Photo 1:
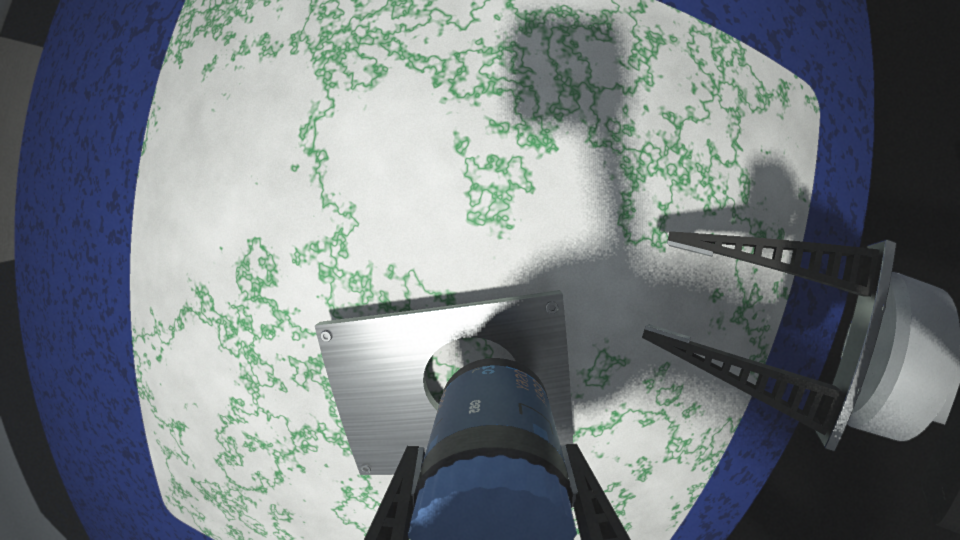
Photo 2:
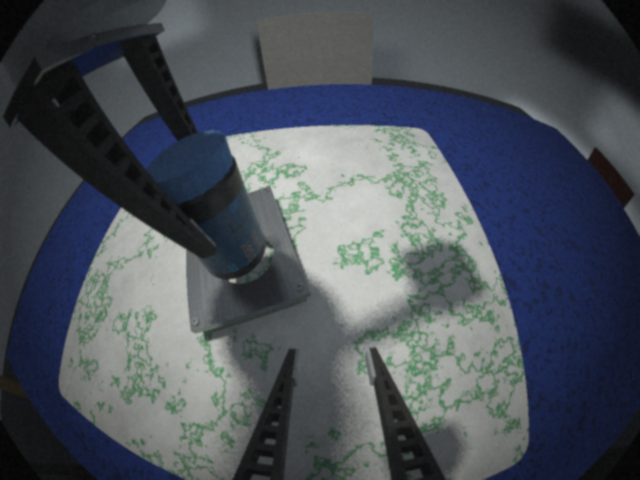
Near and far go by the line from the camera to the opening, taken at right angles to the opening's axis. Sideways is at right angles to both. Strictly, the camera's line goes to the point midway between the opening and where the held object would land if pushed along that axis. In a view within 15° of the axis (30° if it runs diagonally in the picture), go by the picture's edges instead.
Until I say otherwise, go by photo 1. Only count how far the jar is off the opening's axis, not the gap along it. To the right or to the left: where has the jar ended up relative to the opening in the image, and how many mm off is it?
To the right, 10 mm
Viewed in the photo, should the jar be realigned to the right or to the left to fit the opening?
Left
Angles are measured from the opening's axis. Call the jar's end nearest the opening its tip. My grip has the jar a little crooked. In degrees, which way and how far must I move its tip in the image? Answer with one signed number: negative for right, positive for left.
2°
